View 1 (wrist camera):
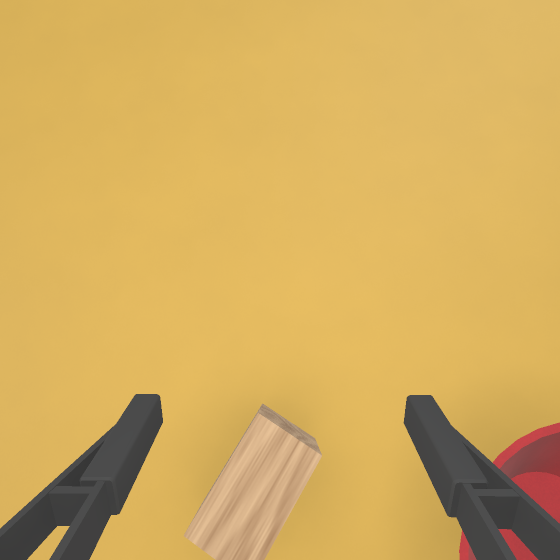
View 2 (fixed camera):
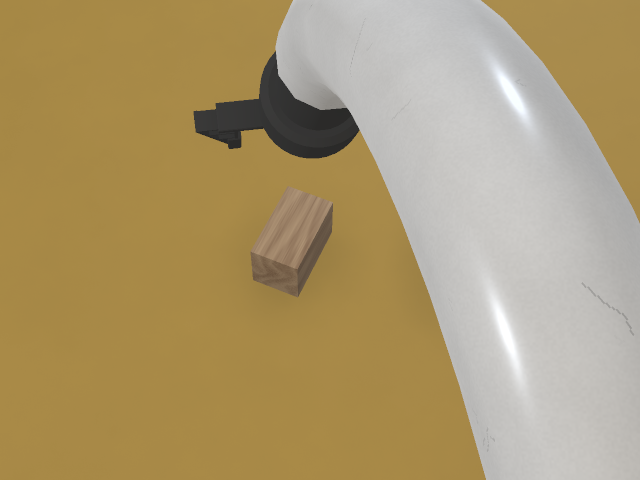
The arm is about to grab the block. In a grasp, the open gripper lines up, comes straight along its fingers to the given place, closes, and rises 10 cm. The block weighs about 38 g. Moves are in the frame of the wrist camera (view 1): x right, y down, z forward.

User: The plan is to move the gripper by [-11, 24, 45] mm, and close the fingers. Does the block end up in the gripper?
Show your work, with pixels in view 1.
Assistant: Open fingertips: [170, 426] and [344, 427]
Their height above the table: 30 mm
Way in: clear.
The fingers overlap it by 8 mm from their tips.
They meet a corner or a slope.
That's too steep for friction to hold.
Answer: No.
